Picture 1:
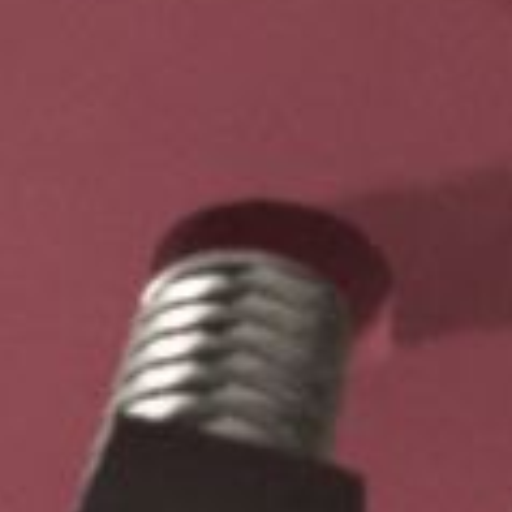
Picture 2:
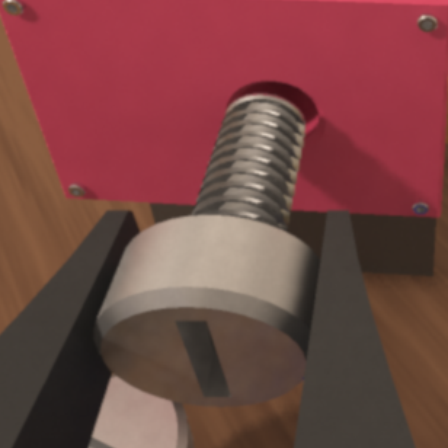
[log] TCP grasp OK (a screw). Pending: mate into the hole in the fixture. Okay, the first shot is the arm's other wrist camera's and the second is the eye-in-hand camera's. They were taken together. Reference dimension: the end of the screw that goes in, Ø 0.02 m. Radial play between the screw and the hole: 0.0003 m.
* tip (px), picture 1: [249, 319]
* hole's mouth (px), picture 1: [281, 294]
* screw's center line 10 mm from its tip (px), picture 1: [227, 407]
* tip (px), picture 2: [265, 120]
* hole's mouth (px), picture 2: [275, 119]
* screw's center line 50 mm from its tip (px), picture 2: [208, 345]
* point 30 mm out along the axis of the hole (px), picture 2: [240, 226]
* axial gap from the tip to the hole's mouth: 2.6 mm
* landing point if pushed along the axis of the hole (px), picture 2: [268, 113]
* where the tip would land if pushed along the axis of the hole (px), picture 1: [256, 297]
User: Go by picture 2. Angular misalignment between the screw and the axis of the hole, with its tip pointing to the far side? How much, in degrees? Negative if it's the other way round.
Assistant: -3
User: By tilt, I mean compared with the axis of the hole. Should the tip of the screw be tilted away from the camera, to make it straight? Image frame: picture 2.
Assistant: Yes
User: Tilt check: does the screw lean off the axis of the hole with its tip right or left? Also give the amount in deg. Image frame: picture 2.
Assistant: left, 4°
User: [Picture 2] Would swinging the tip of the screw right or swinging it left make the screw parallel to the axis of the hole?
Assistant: right
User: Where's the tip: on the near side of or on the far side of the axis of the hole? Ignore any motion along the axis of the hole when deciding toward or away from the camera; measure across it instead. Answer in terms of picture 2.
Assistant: near side
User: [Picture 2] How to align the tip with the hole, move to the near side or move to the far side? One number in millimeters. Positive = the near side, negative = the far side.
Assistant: -1.3
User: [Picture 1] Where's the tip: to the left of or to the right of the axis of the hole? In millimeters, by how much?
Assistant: left, 2.1 mm
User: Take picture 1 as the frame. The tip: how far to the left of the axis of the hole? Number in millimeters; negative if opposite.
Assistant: 2.1
